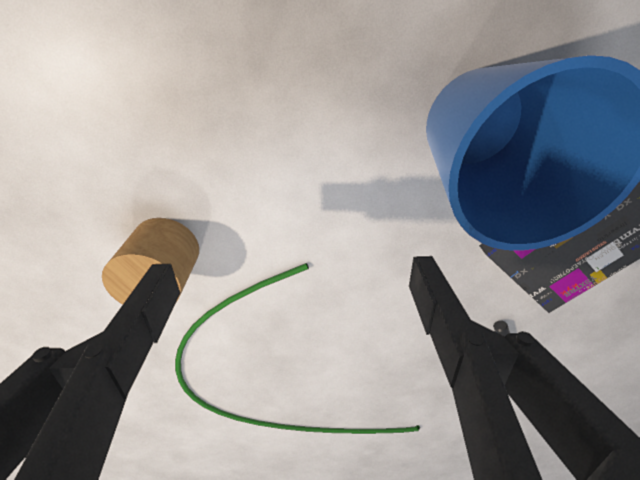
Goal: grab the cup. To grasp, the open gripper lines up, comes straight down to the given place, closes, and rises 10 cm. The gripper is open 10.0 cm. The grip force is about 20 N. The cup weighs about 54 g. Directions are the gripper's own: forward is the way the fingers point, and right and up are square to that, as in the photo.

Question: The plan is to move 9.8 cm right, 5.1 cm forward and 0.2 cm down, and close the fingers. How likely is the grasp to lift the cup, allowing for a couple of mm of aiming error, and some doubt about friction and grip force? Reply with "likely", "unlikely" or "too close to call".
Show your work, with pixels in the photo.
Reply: Open fingertips: [384, 217] and [562, 212]
Their height above the table: 3.2 cm
Way in: clear.
The fingers overlap it by 4.1 cm from their tips.
They only catch its edge, so the first finger pushes it aside.
Answer: unlikely

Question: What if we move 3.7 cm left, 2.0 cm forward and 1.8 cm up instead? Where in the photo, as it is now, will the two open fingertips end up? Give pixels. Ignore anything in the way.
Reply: [96, 222] and [321, 215]

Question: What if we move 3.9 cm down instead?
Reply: [196, 340] and [400, 333]
